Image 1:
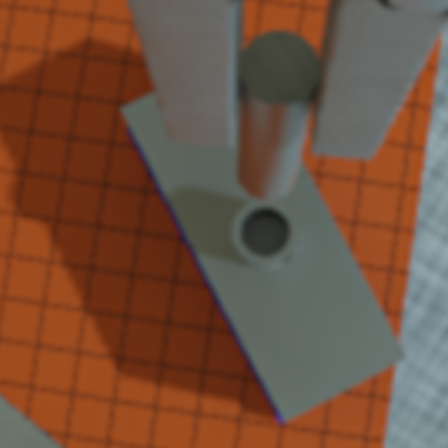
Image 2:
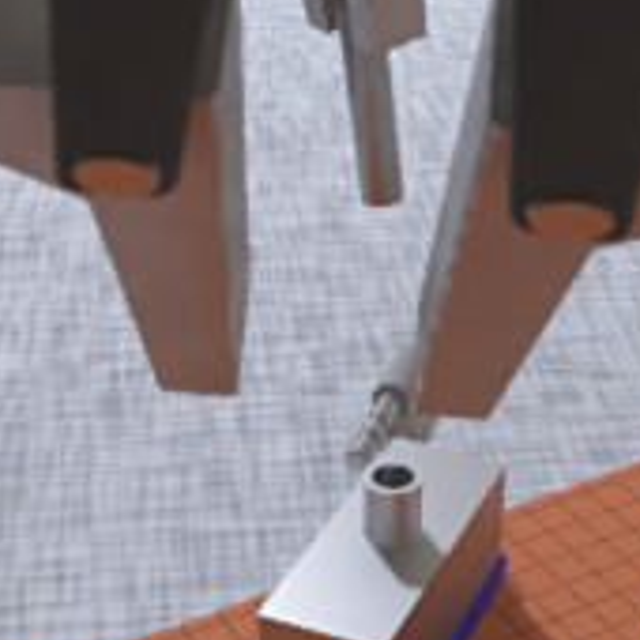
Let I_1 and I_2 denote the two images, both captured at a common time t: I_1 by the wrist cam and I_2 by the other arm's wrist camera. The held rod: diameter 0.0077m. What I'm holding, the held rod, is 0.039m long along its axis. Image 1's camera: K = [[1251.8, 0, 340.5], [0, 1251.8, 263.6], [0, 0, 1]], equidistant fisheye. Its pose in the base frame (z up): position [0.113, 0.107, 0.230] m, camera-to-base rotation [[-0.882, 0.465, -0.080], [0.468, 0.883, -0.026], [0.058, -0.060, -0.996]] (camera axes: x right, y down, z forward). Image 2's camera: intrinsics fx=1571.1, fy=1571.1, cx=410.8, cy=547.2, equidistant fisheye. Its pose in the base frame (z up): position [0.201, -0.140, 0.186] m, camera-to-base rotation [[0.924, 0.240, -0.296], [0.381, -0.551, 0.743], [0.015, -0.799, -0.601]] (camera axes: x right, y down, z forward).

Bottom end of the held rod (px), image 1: [266, 170]
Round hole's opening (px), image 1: [265, 231]
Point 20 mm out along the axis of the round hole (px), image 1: [265, 221]
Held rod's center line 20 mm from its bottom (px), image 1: [272, 125]
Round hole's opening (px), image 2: [392, 476]
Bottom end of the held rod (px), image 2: [382, 197]
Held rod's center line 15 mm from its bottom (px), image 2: [373, 118]
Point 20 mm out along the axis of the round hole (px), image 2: [393, 387]
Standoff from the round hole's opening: 59.1 mm
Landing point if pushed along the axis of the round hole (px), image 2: [381, 480]
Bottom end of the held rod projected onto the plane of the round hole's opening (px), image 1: [267, 216]

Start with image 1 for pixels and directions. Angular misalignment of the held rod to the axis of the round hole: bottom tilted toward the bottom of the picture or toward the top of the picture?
Down

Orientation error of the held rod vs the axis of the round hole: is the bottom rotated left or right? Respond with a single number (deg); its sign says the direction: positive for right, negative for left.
-1.7

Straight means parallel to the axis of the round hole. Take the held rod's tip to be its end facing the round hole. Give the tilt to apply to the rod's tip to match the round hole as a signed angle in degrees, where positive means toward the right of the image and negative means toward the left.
+1.7°

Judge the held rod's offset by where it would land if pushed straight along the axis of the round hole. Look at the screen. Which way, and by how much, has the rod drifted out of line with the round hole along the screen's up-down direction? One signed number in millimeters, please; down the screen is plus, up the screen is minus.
-2.6 mm

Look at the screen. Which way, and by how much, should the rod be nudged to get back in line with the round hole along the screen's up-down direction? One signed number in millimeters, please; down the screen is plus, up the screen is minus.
+2.6 mm
